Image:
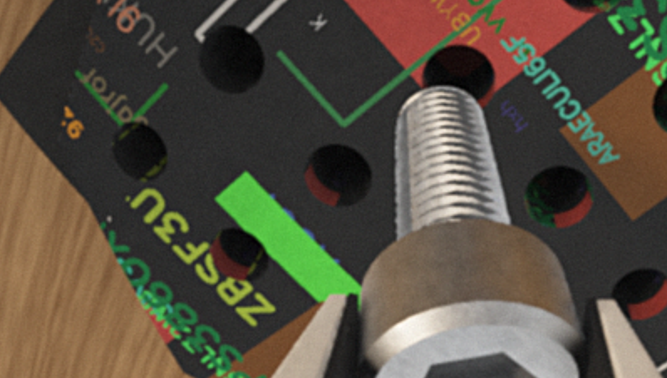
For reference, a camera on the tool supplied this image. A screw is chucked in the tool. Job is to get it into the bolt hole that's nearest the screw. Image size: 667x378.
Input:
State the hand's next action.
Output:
Tilt the screw's tail end 7.6 deg to the left and 7.1 deg toward the viewer, pivoting on its tip. Shift the screw 3 mm to the right. Then guide it straight in.
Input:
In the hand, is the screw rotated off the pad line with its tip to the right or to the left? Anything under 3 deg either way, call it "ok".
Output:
Left
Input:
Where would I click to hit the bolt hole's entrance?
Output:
(458,80)
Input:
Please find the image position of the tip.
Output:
(440,124)
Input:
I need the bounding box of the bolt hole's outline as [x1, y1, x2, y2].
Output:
[421, 44, 496, 115]
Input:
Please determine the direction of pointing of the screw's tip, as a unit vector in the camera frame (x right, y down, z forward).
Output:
[-0.08, -0.45, 0.89]
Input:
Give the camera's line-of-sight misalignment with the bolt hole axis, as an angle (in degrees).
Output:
16.6
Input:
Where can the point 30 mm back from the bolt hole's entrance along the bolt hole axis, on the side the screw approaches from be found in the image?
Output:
(454,117)
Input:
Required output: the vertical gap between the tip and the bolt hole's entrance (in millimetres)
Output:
35
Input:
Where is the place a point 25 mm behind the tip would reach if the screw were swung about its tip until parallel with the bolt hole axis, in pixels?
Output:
(433,170)
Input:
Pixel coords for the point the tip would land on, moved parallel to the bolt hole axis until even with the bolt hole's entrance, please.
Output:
(447,79)
